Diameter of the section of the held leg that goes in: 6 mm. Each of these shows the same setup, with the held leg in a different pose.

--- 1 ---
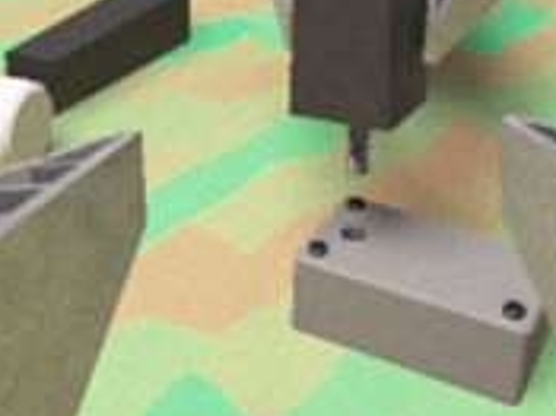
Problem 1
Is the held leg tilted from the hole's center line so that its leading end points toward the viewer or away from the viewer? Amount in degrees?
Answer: Toward, 6.9°
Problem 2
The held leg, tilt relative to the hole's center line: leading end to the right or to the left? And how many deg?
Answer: Right, 2.6°
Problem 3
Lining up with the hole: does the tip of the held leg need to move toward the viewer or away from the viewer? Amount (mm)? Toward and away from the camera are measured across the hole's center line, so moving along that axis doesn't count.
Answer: Away, 1.6 mm
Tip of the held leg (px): [358, 172]
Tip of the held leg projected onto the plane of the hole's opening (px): [353, 237]

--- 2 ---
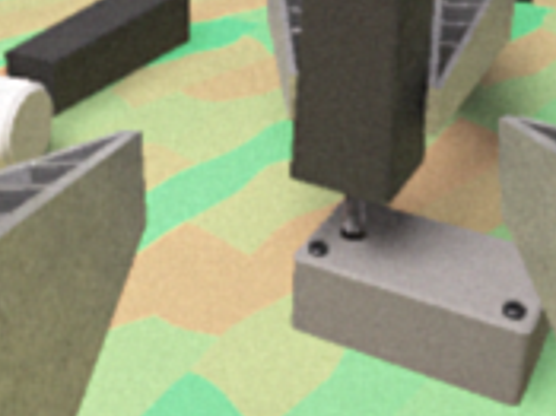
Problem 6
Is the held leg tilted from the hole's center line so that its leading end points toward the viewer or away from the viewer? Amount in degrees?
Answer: 0.0°
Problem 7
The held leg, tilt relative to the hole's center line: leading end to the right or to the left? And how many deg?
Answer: 0.0°
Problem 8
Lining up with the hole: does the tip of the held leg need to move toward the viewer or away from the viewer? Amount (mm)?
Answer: 0.0 mm
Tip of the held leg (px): [354, 226]
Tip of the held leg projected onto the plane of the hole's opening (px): [353, 234]

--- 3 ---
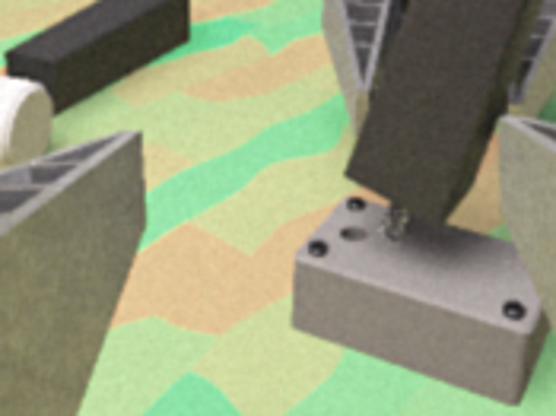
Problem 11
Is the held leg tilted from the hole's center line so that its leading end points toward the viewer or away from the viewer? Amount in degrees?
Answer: Away, 1.8°
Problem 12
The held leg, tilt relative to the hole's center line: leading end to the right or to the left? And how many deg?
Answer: Left, 13.5°
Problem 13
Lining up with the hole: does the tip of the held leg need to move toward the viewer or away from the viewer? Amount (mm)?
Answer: Away, 1.9 mm
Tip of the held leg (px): [389, 234]
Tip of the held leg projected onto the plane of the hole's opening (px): [388, 241]

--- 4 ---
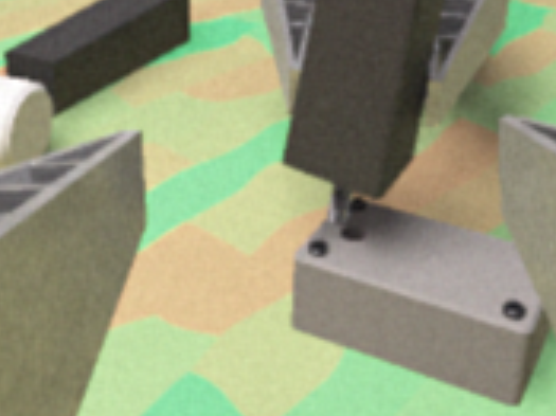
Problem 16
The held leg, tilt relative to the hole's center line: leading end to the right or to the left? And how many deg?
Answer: Left, 6.9°
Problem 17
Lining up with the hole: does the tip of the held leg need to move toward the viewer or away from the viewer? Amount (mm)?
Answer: Toward, 1.8 mm
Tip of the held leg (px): [337, 217]
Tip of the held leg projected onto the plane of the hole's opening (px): [336, 229]

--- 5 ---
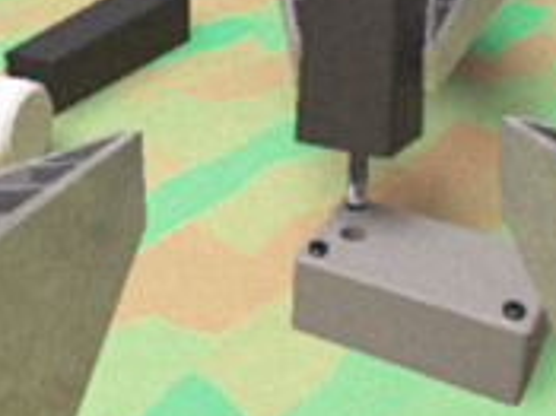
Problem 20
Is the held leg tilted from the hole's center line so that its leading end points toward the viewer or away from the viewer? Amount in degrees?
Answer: Toward, 11.1°
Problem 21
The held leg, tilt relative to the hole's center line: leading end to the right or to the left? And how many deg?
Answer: Right, 0.8°
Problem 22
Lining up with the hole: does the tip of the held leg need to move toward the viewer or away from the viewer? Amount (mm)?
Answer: Toward, 7.8 mm
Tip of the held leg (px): [356, 200]
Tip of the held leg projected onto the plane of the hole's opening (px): [355, 218]

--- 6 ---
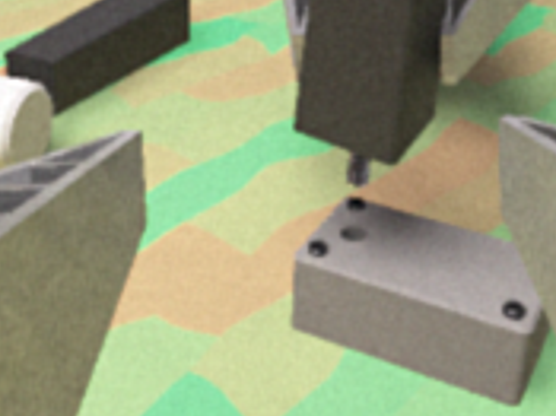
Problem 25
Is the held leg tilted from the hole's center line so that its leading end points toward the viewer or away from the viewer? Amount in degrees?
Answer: Away, 5.2°
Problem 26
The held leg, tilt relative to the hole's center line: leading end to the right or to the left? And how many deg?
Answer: Left, 2.9°
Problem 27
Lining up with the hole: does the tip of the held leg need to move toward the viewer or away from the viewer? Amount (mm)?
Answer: Away, 2.5 mm
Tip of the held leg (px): [357, 181]
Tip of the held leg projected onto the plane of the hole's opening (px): [353, 239]

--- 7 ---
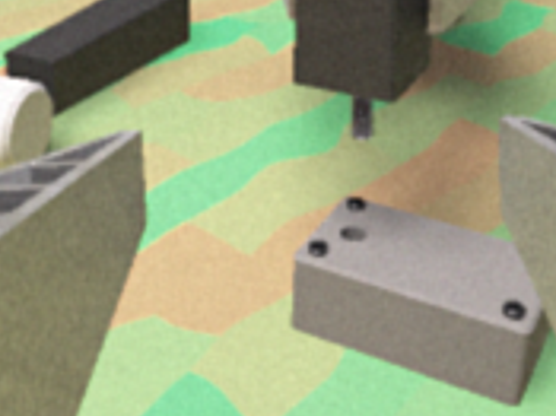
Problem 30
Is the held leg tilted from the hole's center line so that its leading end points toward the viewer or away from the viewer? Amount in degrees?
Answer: Toward, 0.1°
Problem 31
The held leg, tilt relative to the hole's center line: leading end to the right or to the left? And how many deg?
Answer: Right, 2.4°
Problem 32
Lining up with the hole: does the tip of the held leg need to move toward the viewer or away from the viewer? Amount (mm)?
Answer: Toward, 4.6 mm
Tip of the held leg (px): [361, 135]
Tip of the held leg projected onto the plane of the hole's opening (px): [355, 224]

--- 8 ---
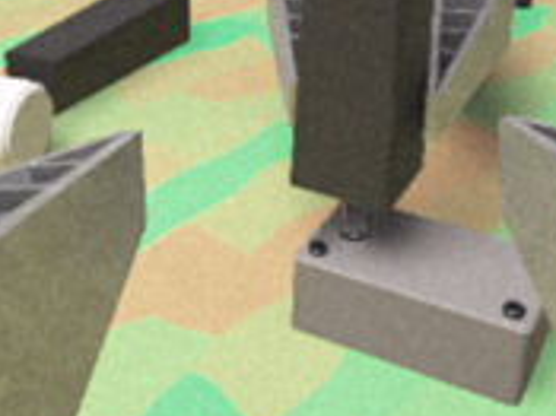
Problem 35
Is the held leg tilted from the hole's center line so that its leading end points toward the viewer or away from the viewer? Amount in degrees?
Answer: 0.0°
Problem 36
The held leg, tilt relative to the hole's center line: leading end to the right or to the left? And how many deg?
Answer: 0.0°
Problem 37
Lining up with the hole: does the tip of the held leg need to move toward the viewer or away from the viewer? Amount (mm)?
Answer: Toward, 0.5 mm
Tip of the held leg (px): [353, 232]
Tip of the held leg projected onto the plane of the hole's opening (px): [353, 233]
